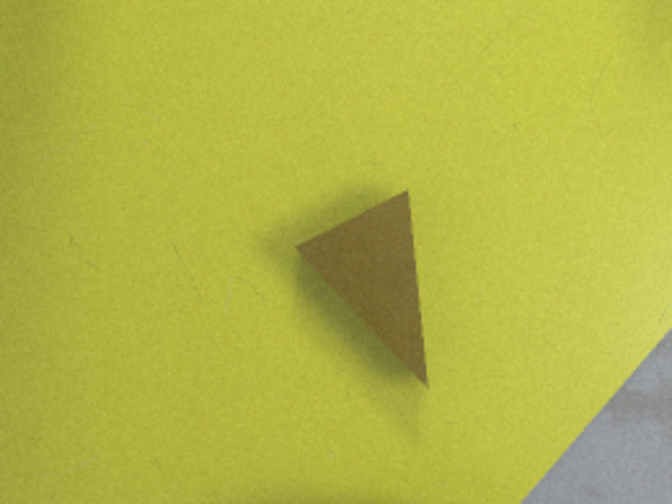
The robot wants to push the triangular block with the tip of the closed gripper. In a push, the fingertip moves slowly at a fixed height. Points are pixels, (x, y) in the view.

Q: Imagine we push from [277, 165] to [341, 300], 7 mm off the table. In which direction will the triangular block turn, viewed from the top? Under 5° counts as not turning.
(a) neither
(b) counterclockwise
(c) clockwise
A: b
